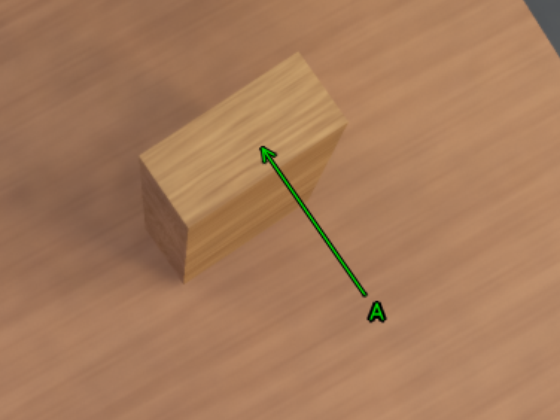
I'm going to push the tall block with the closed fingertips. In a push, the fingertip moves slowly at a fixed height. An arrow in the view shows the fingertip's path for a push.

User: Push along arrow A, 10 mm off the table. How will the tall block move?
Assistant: It slides, and turns counterclockwise by about 50° (seen from above).
